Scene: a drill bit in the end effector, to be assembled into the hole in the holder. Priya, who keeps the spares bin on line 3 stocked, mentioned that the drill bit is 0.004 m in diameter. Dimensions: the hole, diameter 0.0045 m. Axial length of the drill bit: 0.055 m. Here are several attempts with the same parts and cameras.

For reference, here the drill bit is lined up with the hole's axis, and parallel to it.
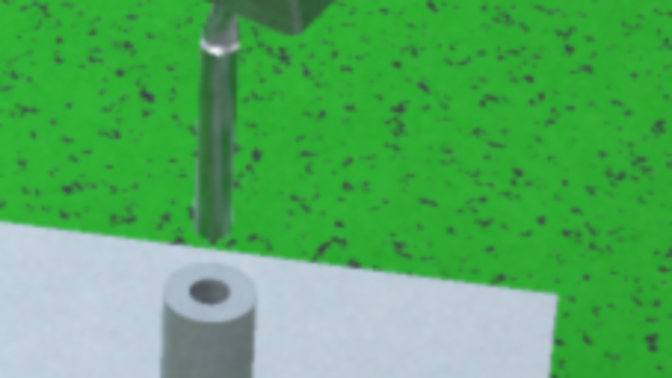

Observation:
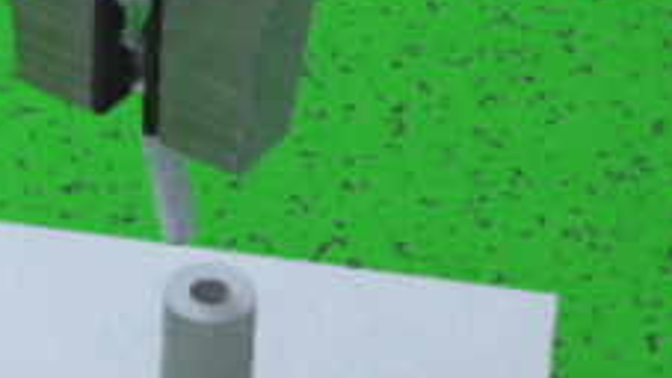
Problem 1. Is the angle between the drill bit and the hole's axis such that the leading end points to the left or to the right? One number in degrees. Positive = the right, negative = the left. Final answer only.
5

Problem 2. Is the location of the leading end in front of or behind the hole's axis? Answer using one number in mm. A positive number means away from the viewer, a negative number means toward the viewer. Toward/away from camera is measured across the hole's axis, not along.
4

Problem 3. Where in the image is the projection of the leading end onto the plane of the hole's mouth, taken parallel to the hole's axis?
(176, 267)

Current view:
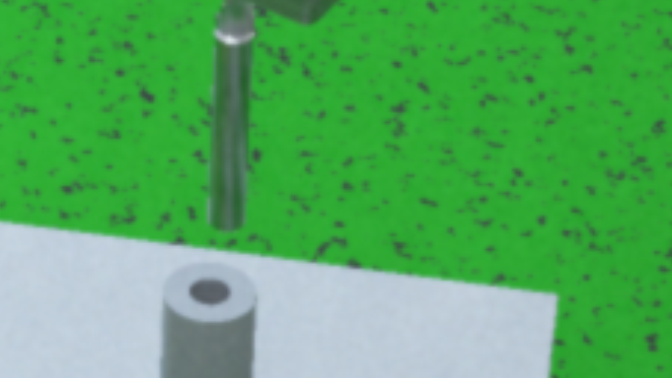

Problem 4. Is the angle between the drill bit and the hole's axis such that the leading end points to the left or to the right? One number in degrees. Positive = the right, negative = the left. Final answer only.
0

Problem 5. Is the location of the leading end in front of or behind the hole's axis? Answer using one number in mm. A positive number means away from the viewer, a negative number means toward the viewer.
-2

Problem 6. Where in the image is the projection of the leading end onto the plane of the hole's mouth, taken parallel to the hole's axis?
(222, 305)

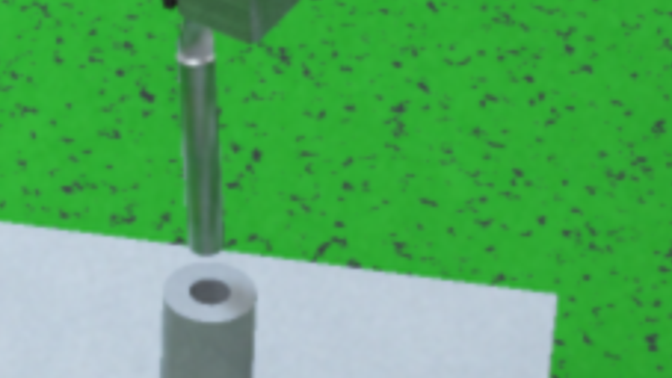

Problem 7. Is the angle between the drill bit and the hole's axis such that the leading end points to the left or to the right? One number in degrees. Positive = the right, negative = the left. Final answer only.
5

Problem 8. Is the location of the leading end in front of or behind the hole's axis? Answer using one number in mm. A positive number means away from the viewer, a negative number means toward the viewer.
3

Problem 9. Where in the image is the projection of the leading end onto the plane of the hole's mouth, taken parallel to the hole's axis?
(205, 275)

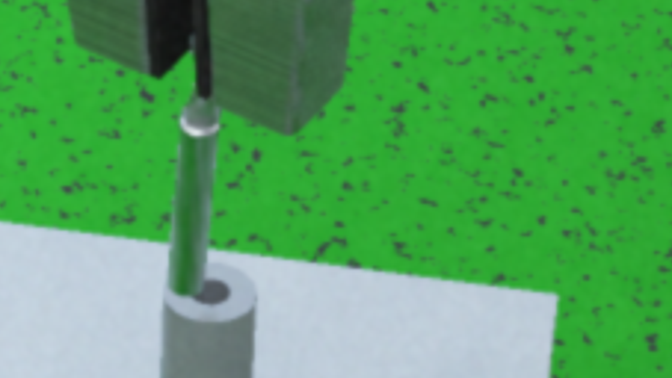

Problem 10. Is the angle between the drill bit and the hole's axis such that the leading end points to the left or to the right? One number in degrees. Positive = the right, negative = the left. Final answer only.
-2

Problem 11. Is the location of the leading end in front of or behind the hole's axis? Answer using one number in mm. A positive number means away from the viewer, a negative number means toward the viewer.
-3

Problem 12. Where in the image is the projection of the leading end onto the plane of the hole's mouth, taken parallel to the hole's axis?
(184, 308)

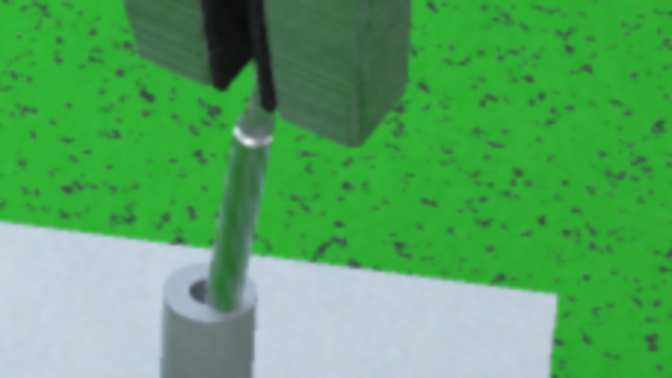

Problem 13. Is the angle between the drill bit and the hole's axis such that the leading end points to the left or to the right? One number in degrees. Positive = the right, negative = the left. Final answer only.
-6

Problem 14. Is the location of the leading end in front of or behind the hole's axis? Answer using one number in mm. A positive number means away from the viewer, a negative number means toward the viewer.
-2

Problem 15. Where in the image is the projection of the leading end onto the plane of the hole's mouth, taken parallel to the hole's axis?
(222, 304)
